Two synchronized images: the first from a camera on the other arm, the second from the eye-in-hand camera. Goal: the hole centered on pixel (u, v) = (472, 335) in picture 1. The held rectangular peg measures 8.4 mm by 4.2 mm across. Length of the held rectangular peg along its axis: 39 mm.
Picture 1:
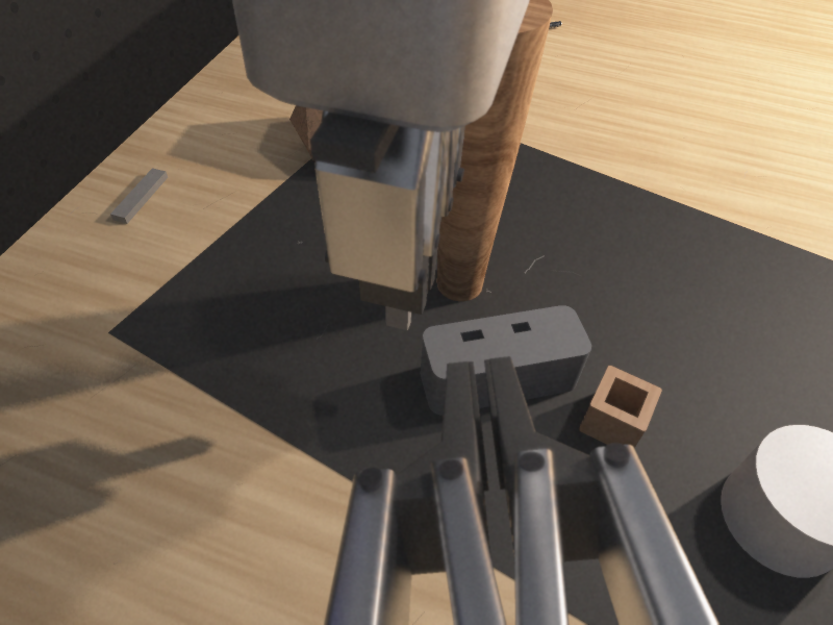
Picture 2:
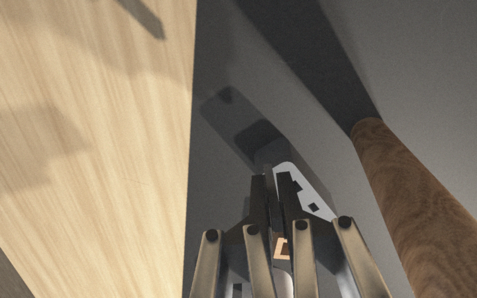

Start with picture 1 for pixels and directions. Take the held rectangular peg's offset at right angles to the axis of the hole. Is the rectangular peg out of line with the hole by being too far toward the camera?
Yes
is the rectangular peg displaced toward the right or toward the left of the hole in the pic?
toward the left
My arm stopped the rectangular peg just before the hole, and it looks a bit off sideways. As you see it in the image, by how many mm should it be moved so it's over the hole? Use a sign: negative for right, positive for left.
-29 mm
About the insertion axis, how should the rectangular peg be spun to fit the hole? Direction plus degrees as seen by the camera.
CCW 29°
